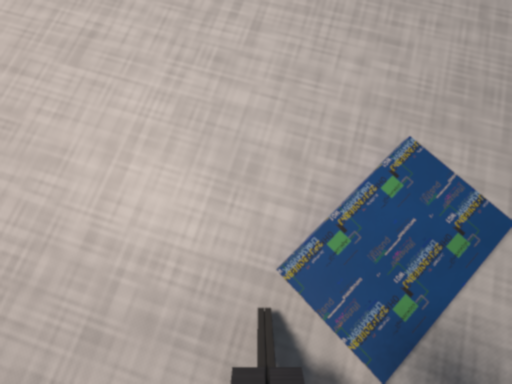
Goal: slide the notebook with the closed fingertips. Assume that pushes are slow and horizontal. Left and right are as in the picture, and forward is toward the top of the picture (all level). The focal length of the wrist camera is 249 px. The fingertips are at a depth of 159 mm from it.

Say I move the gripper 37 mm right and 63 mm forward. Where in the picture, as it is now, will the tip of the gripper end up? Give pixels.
[317, 224]

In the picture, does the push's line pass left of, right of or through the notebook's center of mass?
Left of it

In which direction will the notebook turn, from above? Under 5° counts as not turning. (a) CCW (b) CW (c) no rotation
b

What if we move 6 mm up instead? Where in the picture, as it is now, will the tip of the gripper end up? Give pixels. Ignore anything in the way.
[264, 326]
